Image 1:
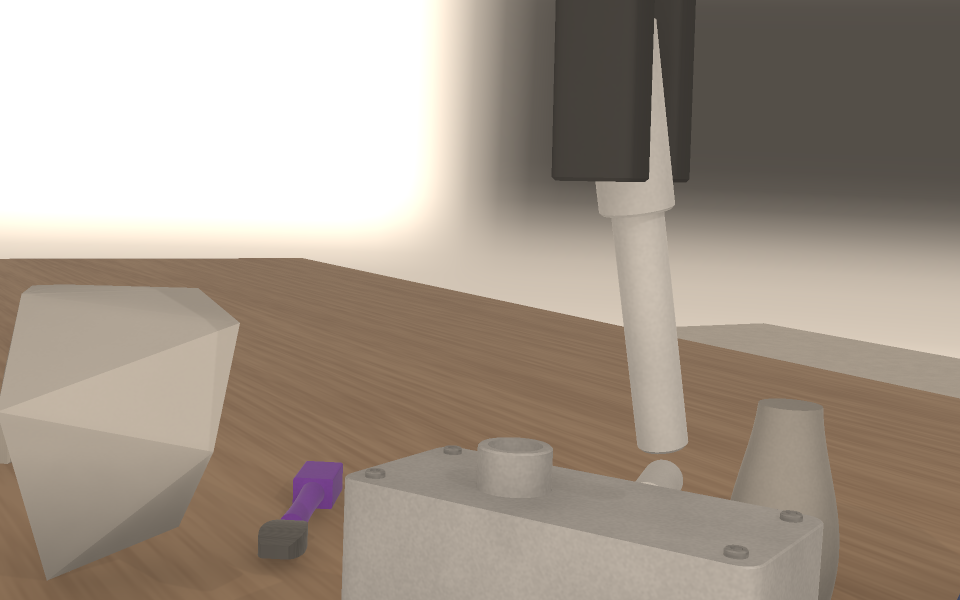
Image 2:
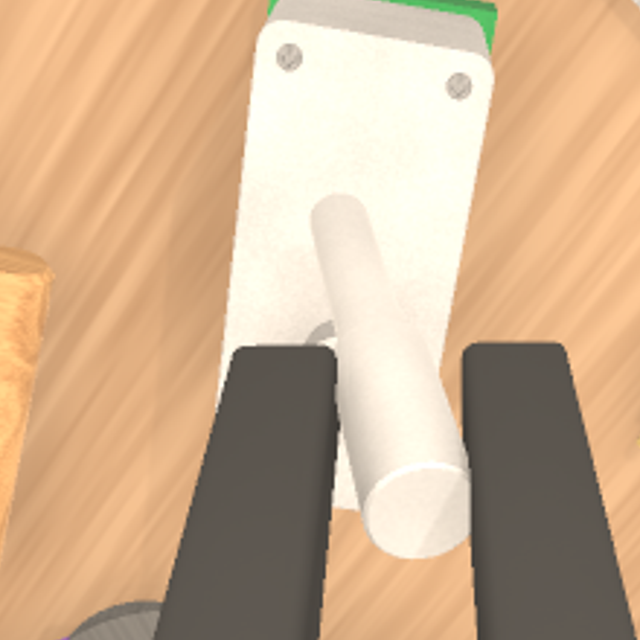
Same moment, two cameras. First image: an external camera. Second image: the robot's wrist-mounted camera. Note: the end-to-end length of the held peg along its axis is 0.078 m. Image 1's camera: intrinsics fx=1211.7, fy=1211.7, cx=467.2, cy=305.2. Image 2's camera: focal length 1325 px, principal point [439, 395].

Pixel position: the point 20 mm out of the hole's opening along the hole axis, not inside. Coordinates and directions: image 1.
[520, 344]

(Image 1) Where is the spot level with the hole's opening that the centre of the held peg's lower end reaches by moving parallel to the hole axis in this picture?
[661, 466]

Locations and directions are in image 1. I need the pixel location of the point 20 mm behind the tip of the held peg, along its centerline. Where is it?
[651, 343]

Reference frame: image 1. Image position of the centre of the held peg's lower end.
[663, 446]

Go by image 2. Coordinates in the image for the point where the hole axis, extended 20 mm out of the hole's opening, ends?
[336, 430]

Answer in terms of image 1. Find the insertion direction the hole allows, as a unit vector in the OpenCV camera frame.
[-0.04, 0.99, 0.11]

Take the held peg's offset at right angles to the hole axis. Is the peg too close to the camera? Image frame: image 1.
Yes.

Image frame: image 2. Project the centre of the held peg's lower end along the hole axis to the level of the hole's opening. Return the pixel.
[339, 211]

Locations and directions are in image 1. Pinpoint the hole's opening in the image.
[515, 445]

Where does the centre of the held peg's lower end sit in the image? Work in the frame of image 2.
[338, 218]

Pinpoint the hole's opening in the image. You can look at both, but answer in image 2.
[342, 377]

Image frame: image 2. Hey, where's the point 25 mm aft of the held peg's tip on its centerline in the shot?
[359, 292]

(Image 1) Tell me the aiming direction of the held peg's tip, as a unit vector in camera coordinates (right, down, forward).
[0.14, 0.97, 0.22]

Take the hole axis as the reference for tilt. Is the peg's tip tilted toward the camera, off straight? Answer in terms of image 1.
No.

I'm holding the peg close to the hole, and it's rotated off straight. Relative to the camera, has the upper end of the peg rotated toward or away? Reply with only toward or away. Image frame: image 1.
toward

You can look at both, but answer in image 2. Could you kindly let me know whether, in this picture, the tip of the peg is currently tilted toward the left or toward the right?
The tip is tilted toward the left.
